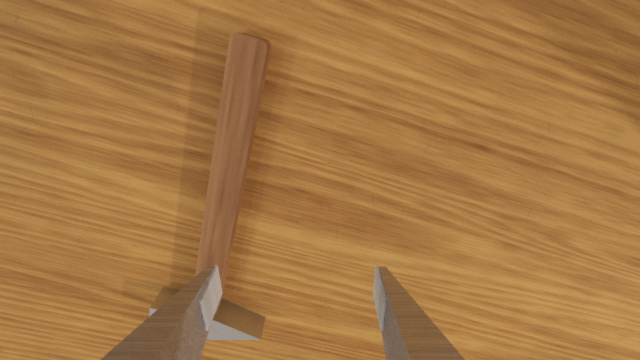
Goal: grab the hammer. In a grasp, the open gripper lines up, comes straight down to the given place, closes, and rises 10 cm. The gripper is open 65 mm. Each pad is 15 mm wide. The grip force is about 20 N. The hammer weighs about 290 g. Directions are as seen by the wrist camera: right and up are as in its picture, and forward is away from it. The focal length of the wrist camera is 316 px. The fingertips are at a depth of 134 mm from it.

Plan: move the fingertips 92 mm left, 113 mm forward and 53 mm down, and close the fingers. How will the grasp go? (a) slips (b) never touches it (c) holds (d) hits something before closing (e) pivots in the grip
c

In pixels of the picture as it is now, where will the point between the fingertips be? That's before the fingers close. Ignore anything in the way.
(190, 302)
